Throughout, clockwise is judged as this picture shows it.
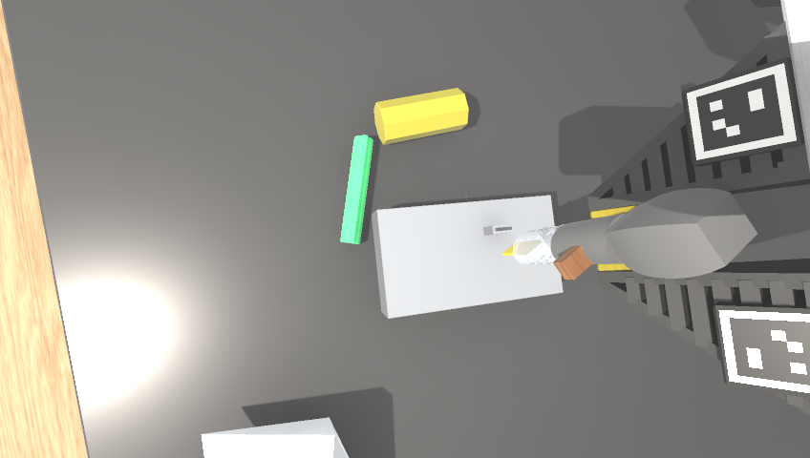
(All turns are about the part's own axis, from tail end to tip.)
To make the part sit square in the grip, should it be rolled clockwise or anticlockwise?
Clockwise

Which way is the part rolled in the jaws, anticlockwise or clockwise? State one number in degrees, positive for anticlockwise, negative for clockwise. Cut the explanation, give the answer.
+30
